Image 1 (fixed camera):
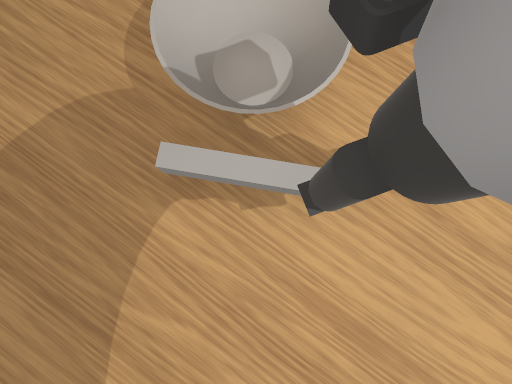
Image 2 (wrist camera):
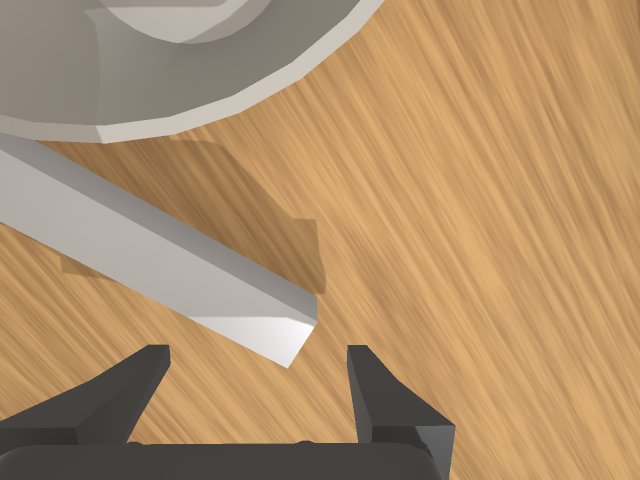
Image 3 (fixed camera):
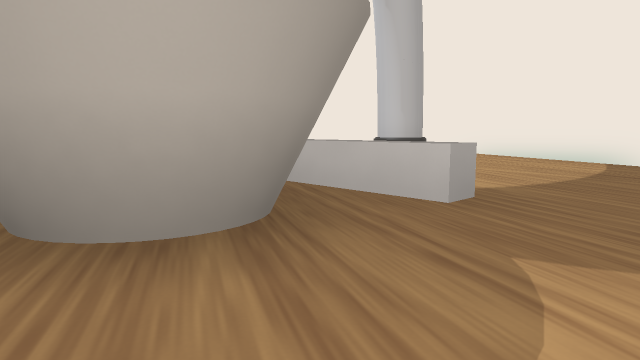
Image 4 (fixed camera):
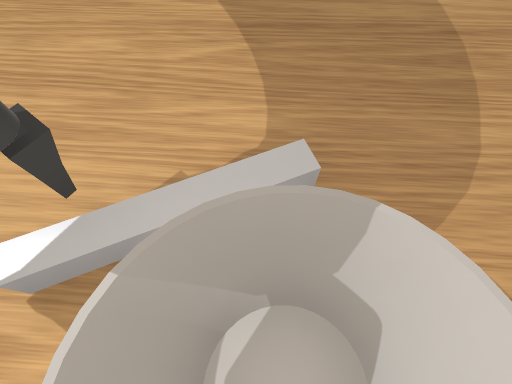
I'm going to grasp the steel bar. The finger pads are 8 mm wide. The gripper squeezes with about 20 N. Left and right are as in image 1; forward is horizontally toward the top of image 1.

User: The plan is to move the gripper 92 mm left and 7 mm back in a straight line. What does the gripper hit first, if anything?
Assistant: Nothing
